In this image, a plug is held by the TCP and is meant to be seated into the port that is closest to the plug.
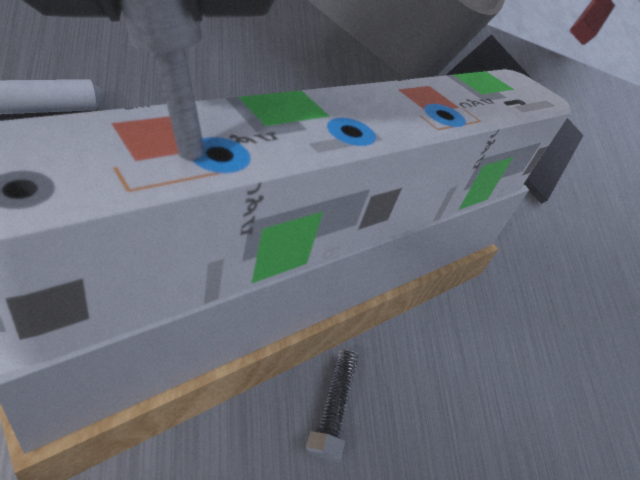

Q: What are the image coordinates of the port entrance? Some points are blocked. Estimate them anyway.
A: (219, 154)
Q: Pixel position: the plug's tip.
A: (192, 155)
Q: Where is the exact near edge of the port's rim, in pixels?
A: (219, 162)
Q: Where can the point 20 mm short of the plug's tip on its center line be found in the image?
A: (163, 22)
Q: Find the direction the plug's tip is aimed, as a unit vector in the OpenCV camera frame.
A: [0.00, 0.73, 0.69]
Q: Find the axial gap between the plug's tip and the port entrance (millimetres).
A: 0.5 mm
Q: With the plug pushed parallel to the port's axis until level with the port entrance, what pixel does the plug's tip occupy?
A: (192, 158)
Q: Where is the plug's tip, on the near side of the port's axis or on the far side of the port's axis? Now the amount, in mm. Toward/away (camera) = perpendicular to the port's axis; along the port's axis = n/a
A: near side, 1.9 mm
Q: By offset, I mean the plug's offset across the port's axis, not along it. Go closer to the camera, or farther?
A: Farther.
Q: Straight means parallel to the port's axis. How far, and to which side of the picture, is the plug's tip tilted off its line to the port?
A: 13° to the right
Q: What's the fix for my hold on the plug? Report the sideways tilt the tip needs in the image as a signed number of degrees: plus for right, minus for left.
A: -13°
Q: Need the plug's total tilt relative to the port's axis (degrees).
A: 13 degrees
